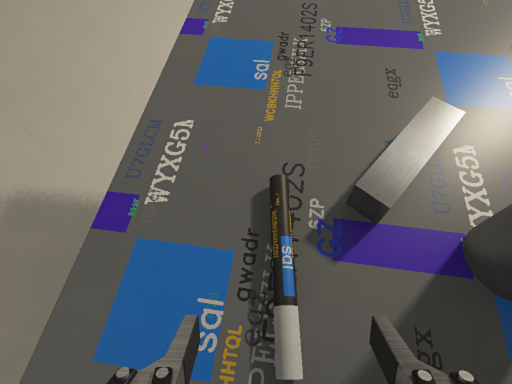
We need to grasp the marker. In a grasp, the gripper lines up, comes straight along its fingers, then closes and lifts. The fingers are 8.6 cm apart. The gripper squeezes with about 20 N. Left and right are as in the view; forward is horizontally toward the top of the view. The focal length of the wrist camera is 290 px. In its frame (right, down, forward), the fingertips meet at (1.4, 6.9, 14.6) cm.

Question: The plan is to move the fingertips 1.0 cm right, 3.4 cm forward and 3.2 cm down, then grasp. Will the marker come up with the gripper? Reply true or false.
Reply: false

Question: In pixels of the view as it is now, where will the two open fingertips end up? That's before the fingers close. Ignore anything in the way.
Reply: (229, 276) and (360, 276)

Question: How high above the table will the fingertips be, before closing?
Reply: 2.1 cm

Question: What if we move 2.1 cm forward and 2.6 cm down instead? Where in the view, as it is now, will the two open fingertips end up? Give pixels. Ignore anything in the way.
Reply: (210, 295) and (350, 295)

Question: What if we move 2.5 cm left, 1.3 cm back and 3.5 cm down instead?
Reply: (166, 356) and (311, 358)
